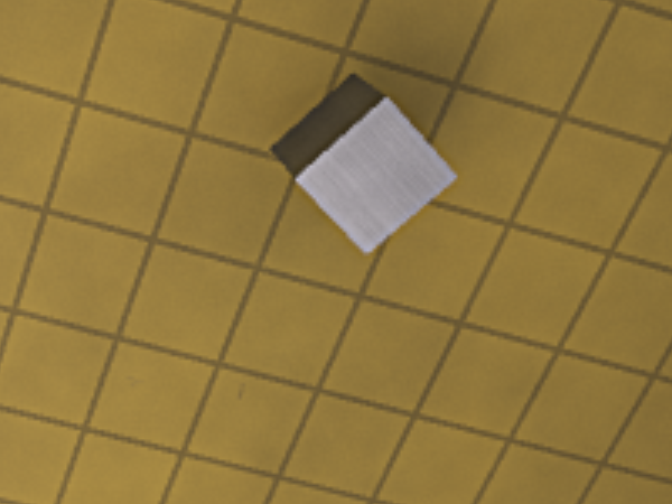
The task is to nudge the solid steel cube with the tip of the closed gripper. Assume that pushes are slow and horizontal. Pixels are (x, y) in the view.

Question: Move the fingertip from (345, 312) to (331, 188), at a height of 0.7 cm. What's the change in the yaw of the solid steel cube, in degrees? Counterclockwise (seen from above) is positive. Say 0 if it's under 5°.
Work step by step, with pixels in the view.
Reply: In the view, it goes mostly up.
The center of mass is at (359, 162). Projected to the push's height, it's at (351, 154).
The push's line passes left of the center of mass.
Pushing up, left of the center of mass, turns it clockwise.
Answer: -16
